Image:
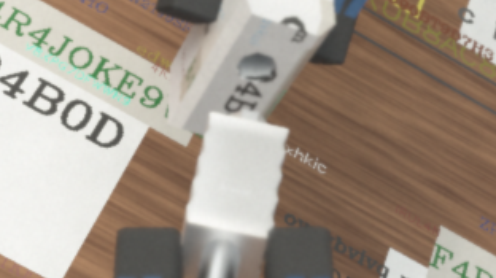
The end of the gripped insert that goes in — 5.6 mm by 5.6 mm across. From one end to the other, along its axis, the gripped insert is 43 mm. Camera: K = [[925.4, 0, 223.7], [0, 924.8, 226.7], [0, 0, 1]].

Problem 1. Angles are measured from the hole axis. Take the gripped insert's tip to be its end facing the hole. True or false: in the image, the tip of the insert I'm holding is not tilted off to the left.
True
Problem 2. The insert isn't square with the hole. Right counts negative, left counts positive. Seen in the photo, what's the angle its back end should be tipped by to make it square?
-9°
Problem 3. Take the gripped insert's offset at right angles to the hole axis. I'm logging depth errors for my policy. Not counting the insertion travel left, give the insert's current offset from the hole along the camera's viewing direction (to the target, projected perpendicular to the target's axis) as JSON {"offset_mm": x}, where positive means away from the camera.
{"offset_mm": -3.2}
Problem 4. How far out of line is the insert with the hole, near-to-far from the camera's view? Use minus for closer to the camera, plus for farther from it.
-3.2 mm
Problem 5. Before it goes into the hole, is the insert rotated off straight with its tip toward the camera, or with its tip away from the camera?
It's rotated with its tip away from the camera.
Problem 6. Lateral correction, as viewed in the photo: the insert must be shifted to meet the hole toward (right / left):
Right
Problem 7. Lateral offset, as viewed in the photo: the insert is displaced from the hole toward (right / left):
Left
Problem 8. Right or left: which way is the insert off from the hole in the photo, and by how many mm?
Left, 1.6 mm
